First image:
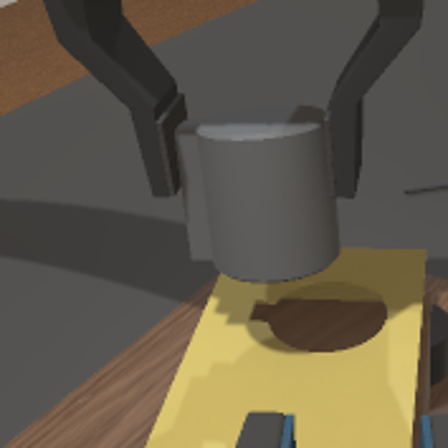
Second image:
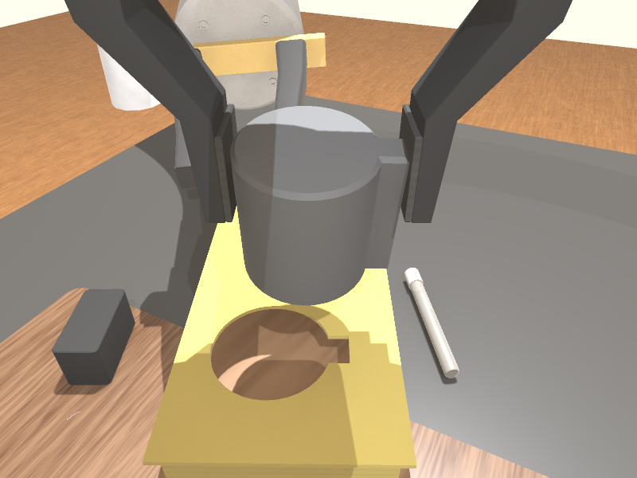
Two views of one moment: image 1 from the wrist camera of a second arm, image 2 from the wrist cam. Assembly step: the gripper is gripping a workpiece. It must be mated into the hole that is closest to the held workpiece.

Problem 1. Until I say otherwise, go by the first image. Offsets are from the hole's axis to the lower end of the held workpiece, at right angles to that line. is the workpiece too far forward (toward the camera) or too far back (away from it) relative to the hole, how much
too far forward, 8.3 mm
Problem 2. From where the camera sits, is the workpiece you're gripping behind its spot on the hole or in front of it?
In front
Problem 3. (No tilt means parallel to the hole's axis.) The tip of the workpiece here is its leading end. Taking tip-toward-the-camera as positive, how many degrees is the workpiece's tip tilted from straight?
11 degrees
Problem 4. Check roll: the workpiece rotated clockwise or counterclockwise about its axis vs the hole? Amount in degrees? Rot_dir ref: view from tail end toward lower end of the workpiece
Counterclockwise, 1°
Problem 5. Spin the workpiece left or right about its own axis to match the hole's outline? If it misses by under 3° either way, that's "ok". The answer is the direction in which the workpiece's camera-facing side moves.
ok
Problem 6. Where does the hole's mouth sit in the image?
x=327, y=313
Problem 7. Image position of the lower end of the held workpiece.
x=277, y=257
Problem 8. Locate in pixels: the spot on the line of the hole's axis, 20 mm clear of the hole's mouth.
x=323, y=263
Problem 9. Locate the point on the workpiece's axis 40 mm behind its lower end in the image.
x=264, y=128
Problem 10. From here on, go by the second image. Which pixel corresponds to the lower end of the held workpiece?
x=305, y=257
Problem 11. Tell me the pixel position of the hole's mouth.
x=271, y=348
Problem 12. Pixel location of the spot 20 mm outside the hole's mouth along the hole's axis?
x=267, y=305
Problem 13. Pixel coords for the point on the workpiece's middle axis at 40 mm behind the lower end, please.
x=306, y=154
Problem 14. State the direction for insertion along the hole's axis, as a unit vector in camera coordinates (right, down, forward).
[0.00, 0.80, 0.60]
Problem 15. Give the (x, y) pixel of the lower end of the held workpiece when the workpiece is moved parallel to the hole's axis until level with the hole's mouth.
x=306, y=323
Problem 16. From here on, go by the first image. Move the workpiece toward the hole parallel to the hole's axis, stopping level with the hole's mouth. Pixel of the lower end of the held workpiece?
x=287, y=333
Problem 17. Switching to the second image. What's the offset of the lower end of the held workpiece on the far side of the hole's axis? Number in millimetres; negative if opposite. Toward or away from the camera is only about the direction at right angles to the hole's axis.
10.1
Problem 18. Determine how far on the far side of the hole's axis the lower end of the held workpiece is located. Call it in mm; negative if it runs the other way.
10.1
